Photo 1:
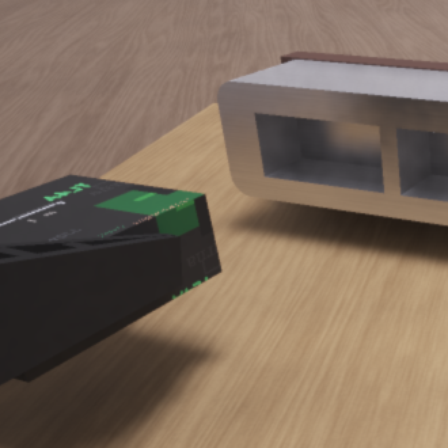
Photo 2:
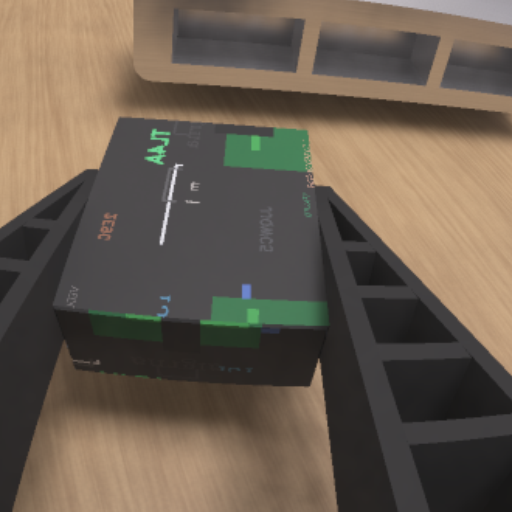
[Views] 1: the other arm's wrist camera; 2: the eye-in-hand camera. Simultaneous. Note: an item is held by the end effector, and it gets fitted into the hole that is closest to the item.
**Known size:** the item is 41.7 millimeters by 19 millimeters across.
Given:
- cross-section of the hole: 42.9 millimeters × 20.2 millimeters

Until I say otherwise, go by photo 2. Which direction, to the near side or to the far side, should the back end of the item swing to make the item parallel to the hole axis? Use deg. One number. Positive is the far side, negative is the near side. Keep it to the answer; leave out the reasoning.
0

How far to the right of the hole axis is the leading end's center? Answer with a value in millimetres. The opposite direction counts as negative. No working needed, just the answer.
-6

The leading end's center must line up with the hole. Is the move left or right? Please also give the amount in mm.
Right, 6 mm

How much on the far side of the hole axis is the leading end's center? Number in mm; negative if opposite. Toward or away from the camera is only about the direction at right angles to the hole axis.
-1

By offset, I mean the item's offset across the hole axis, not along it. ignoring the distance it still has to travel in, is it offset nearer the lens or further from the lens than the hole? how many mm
nearer the lens, 1 mm

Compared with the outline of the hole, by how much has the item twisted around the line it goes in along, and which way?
Anticlockwise, 2°.

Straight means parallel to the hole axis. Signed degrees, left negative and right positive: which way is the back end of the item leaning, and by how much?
-3°
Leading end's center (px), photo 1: (146, 221)
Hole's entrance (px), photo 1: (318, 152)
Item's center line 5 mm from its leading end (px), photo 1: (130, 229)
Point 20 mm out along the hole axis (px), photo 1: (280, 172)
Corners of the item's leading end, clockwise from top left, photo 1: (71, 173), (206, 193), (223, 271), (93, 246)
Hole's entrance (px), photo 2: (237, 41)
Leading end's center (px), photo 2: (211, 156)
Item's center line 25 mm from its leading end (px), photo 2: (202, 235)
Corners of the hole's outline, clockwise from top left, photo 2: (173, 8), (305, 19), (296, 72), (171, 63)
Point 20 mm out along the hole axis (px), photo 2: (237, 69)
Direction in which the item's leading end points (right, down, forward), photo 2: [-0.02, -0.61, 0.79]
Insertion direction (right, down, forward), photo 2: [-0.07, -0.62, 0.78]
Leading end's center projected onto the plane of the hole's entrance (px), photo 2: (218, 36)
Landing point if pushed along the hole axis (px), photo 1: (300, 147)
